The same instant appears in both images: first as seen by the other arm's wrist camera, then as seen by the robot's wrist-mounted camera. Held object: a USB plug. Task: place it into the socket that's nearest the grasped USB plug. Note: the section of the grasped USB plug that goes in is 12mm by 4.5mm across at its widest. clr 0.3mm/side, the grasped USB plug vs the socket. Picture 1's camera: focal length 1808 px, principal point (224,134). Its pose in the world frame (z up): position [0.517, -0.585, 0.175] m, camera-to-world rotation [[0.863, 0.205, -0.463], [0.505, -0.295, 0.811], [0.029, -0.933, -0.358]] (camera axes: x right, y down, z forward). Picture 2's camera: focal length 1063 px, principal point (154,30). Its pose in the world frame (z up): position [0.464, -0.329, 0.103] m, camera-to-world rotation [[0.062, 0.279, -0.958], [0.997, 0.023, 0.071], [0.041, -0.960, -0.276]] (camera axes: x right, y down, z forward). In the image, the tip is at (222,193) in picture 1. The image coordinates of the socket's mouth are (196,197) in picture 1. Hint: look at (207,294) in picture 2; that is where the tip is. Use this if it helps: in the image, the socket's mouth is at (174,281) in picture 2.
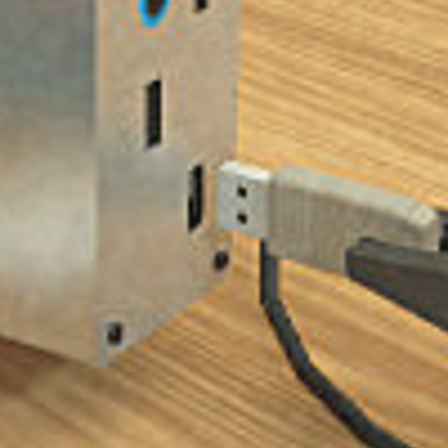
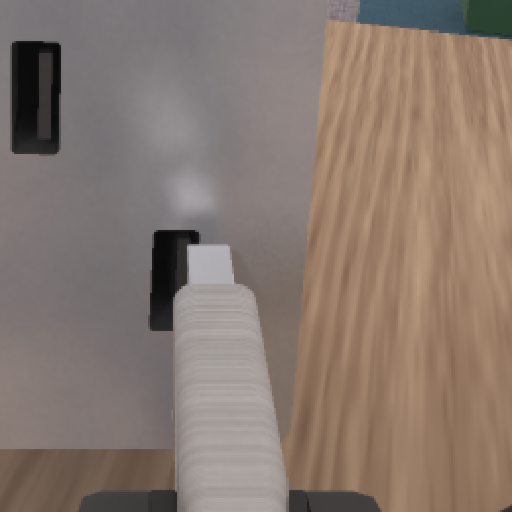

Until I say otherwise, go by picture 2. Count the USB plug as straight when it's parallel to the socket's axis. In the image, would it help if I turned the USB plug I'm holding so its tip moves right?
No
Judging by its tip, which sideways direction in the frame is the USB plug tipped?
Right
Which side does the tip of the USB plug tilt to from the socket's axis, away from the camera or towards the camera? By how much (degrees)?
1° away
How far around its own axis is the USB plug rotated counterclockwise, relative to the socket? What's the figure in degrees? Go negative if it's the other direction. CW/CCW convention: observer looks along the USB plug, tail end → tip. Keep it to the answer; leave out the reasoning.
2
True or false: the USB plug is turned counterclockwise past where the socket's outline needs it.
True
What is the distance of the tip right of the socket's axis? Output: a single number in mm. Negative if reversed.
3.3
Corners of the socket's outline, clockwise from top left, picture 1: (189,170), (204,161), (202,223), (188,232)
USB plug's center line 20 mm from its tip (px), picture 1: (314,219)
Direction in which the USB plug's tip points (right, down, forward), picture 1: [-0.83, -0.22, 0.51]
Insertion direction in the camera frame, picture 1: [-0.86, -0.20, 0.46]
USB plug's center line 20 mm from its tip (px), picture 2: (217,408)
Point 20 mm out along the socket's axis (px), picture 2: (191,389)
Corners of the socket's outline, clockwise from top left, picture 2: (153,229), (200,230), (194,331), (149,331)
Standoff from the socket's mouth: 3.8 mm
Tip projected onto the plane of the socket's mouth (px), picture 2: (203,276)
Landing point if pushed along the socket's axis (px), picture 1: (205,188)
